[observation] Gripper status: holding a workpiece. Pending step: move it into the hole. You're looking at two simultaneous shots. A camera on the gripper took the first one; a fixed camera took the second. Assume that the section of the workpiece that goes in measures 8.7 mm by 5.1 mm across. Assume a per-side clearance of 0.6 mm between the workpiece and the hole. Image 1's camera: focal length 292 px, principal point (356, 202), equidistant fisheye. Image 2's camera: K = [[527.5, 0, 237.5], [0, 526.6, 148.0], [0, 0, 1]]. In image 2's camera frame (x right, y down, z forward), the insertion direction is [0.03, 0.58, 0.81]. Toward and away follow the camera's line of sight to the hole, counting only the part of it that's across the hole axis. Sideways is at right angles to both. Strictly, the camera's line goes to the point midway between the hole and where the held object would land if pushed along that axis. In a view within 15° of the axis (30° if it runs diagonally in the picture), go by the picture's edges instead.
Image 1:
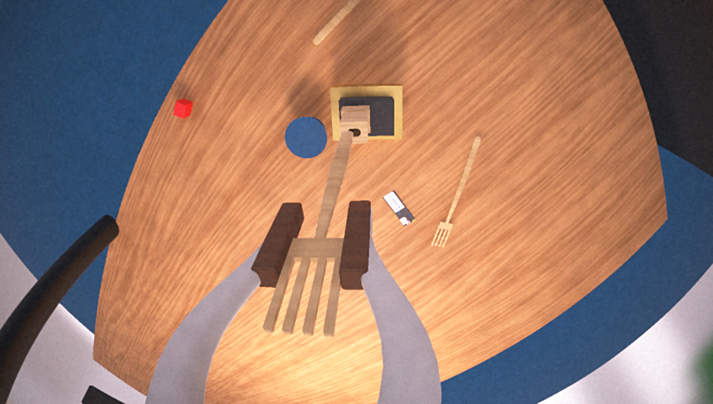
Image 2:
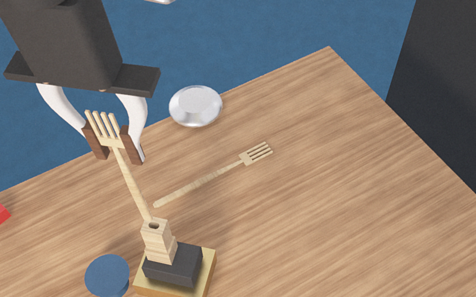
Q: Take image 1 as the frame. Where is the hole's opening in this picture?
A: (353, 132)
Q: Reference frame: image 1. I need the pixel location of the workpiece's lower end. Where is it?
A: (347, 133)
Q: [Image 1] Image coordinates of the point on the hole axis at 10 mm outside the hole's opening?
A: (353, 136)
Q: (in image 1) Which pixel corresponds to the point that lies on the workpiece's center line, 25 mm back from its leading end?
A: (344, 145)
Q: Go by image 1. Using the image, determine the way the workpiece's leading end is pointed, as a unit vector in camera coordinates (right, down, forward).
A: [0.06, -0.52, 0.85]
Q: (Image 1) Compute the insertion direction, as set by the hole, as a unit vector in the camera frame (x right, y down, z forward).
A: [0.03, -0.48, 0.88]
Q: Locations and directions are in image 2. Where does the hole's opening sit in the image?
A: (153, 225)
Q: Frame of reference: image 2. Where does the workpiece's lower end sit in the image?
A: (149, 219)
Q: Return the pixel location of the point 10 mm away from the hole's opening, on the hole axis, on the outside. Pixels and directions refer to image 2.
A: (152, 220)
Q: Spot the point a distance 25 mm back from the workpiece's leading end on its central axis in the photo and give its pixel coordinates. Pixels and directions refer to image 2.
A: (142, 206)
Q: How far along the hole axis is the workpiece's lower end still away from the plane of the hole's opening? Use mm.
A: 6.2 mm
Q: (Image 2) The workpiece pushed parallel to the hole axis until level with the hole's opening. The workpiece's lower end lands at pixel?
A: (150, 223)
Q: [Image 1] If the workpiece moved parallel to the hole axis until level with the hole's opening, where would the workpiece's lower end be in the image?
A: (348, 130)
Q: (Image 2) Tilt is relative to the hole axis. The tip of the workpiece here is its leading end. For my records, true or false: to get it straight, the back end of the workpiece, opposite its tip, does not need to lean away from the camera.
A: False
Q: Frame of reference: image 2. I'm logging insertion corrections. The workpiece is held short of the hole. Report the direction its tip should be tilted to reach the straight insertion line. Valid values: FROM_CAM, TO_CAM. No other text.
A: TO_CAM
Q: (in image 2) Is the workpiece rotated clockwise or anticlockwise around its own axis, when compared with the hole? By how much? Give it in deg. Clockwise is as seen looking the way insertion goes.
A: 2° anticlockwise
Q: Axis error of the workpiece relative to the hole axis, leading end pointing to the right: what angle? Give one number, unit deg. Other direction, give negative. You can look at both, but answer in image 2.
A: 3
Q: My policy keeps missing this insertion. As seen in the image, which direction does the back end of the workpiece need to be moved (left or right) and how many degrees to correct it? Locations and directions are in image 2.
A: Right, 3 degrees
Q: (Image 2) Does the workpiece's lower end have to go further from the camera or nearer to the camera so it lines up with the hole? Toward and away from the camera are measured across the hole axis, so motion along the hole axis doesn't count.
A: nearer
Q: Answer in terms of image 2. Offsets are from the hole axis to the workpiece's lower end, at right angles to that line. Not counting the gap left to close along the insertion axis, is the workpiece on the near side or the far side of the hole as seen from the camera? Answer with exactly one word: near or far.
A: far
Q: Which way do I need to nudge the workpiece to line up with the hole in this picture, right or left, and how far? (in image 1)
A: Right, 4.0 mm
